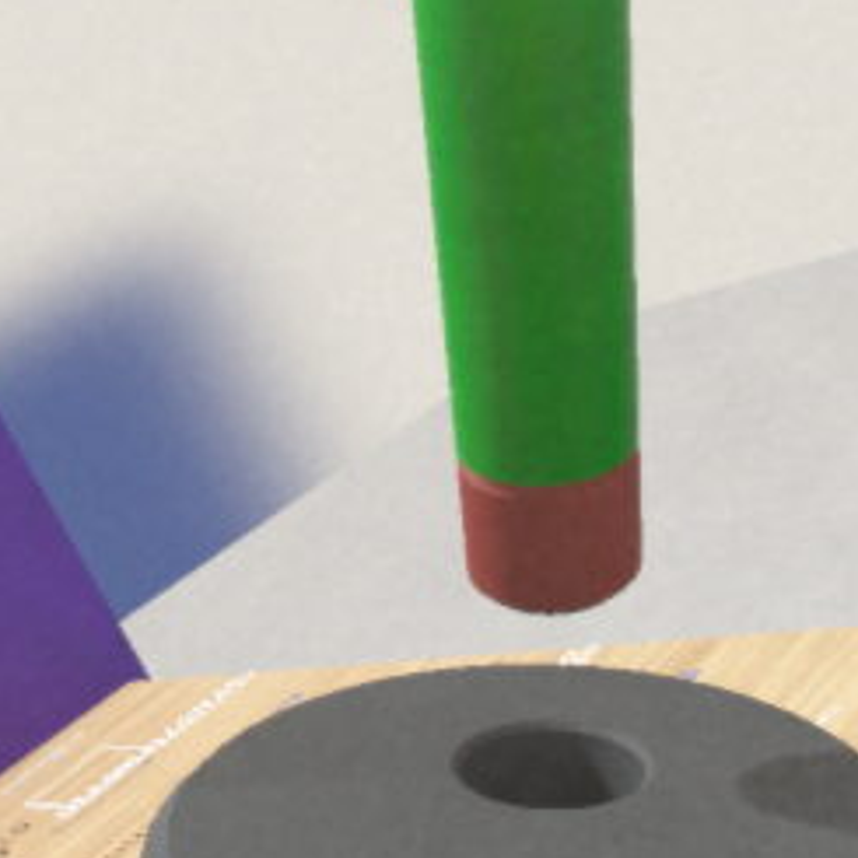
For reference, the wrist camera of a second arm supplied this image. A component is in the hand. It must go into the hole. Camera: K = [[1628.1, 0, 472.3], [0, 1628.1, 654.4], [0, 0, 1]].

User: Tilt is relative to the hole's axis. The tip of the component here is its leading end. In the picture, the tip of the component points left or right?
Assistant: right
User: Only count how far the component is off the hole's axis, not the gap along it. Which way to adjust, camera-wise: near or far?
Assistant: Near.
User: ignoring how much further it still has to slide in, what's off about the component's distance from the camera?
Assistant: it's too far
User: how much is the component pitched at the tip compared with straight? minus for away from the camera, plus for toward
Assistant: -14°
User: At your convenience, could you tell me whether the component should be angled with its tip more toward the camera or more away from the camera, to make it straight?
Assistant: Toward
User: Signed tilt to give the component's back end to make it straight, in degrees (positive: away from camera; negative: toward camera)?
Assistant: +14°
